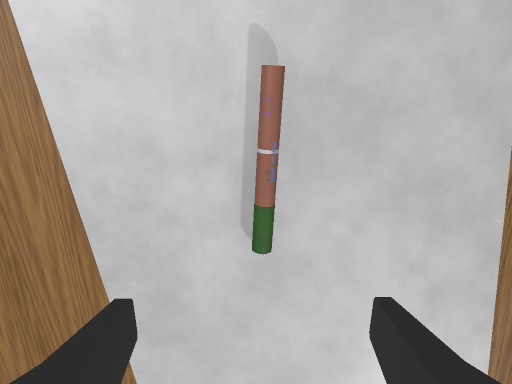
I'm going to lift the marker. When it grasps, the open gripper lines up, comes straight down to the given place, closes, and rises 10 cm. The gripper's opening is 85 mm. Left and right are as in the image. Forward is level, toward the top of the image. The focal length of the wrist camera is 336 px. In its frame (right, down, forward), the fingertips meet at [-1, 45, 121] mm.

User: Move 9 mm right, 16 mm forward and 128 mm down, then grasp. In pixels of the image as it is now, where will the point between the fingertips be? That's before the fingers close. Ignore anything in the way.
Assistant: [265, 176]

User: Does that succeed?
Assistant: No.
